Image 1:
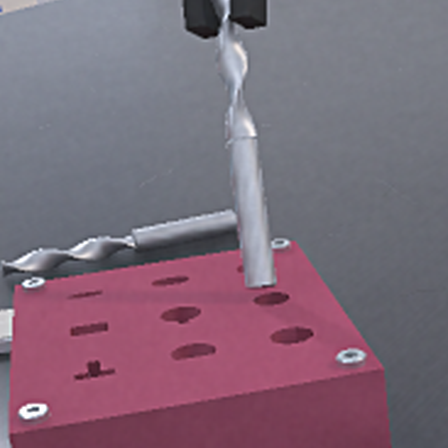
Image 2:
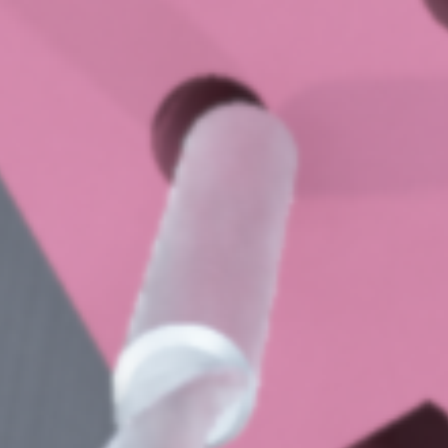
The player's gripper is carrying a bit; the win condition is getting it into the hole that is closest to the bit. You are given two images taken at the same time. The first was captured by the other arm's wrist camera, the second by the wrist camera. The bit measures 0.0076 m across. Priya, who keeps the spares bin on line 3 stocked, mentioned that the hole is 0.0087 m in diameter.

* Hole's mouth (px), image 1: (271, 298)
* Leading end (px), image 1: (261, 288)
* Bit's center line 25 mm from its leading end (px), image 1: (247, 185)
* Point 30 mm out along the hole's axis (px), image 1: (257, 178)
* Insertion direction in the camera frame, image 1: [0.06, 0.94, 0.32]
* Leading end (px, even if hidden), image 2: (241, 154)
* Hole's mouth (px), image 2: (212, 138)
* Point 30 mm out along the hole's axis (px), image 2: (77, 171)
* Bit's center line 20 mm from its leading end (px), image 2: (212, 272)
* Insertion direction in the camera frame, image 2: [0.15, 0.02, 0.99]
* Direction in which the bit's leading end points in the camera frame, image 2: [0.00, -0.26, 0.97]
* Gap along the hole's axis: 2.3 mm
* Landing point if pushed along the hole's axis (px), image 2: (249, 151)
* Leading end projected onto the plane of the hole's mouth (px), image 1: (263, 297)

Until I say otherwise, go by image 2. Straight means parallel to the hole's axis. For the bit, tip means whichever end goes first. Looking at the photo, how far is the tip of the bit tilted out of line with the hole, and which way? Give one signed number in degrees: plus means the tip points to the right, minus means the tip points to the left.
-8.5°

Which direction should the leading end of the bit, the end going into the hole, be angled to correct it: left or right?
right

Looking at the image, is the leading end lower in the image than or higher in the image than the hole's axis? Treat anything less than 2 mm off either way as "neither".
neither

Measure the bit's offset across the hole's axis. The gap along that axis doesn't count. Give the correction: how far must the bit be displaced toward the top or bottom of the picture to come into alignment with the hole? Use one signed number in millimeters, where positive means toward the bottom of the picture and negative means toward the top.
-0.9 mm

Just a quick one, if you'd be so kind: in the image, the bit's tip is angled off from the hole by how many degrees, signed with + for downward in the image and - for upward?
-16.5°

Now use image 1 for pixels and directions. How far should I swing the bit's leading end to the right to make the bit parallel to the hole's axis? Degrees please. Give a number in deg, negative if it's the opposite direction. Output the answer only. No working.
-1.3
